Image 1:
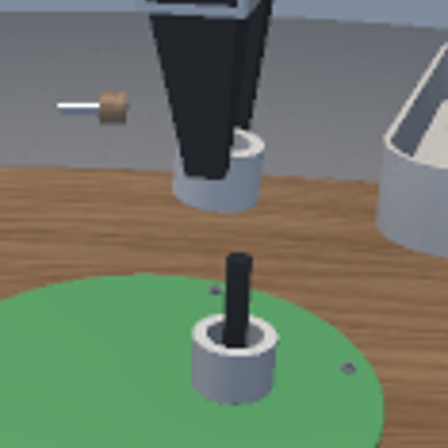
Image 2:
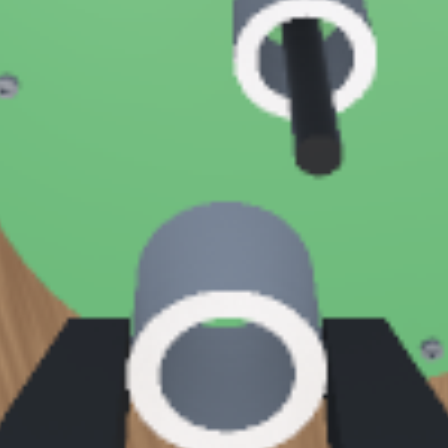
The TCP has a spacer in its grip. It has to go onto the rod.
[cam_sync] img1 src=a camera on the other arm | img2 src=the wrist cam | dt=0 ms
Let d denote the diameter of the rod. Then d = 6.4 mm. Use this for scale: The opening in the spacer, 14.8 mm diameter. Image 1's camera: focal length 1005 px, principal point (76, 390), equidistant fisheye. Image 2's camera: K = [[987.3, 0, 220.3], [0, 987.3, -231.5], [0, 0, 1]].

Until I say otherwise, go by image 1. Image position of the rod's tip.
(239, 257)

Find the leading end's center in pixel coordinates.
(214, 194)

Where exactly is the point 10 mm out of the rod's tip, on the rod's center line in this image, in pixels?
(241, 220)

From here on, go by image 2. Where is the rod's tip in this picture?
(319, 156)

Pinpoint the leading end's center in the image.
(224, 276)

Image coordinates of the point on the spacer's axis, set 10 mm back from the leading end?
(226, 341)

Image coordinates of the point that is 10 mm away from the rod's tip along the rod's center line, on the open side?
(327, 212)

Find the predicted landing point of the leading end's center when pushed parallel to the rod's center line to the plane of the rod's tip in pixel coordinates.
(224, 213)

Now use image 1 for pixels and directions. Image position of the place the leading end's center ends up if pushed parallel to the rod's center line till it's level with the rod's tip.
(213, 233)

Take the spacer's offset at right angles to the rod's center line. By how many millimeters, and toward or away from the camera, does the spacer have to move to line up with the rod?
13.7 mm toward the camera.

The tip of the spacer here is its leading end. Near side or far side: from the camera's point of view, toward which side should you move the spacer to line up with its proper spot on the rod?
Near side

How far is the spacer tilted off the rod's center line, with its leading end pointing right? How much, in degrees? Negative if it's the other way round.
-4.4

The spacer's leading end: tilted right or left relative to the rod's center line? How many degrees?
Left, 4.4 degrees
